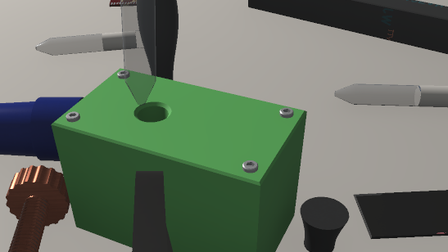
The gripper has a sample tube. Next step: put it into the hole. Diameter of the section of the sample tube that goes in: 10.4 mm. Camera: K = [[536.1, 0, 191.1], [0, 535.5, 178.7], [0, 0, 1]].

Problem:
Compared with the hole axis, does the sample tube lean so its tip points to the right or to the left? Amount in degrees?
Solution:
left, 4°
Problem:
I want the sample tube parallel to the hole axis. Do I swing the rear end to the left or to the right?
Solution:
left
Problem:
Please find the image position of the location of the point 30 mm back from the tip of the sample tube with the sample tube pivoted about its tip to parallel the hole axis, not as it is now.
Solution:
(132, 20)
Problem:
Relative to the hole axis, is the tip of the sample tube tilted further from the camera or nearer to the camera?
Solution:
further
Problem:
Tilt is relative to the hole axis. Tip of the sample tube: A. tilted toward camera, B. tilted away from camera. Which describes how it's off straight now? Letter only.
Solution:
B
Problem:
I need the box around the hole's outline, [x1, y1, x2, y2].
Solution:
[136, 103, 168, 120]
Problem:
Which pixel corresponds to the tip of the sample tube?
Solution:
(141, 103)
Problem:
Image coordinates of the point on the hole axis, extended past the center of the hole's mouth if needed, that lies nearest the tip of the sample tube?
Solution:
(151, 105)
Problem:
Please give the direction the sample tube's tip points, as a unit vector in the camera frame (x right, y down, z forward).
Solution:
[-0.04, 0.75, 0.66]
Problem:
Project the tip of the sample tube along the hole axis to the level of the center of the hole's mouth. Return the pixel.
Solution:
(142, 110)
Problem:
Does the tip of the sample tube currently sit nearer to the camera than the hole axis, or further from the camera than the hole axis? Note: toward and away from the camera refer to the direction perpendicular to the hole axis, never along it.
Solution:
further
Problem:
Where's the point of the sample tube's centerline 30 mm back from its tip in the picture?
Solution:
(138, 21)
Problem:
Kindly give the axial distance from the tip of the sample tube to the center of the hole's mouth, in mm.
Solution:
2.7 mm
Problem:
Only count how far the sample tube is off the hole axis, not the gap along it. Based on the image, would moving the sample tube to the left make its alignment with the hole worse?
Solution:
Yes
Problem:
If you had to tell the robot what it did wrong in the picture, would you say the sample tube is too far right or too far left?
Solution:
I'd say it's too far left.
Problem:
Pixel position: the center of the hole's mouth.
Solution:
(152, 111)
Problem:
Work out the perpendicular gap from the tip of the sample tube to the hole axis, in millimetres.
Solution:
4.0 mm
